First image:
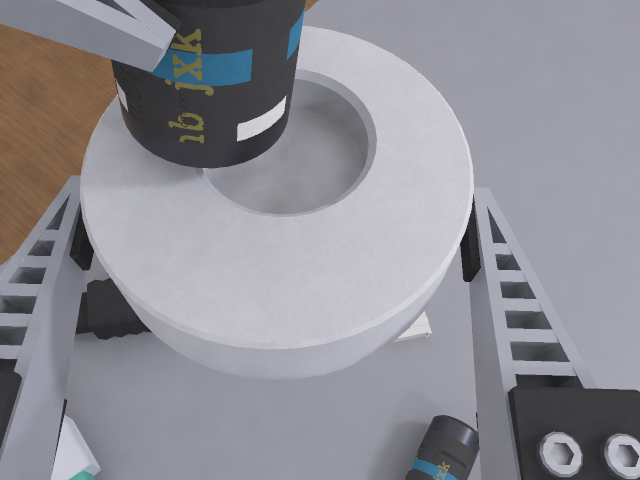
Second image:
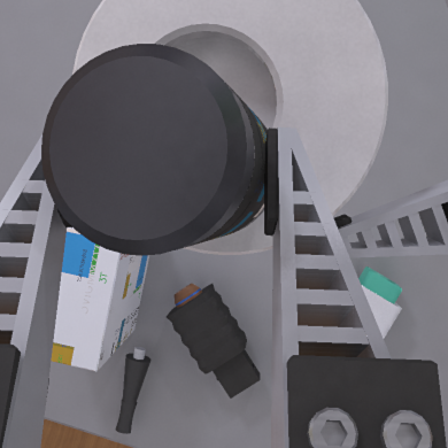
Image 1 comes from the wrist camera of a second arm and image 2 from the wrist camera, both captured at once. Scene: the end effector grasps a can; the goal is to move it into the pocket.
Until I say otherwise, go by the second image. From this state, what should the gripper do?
Swing the can's back end 6° right and 6° toward the bottom of the picture, pivoting on its leading end. Move the can 1.4 mm left and 12.7 mm toward the top of the picture. Then guide it straight in.
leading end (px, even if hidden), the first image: (207, 112)
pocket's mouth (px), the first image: (283, 136)
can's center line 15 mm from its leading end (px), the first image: (205, 36)
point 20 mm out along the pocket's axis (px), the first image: (278, 41)
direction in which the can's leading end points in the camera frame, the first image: [-0.14, 0.53, 0.84]
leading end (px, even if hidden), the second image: (211, 168)
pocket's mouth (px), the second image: (205, 102)
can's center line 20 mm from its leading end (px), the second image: (189, 162)
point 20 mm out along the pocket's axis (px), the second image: (193, 96)
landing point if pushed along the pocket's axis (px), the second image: (212, 167)
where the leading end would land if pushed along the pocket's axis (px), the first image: (209, 119)
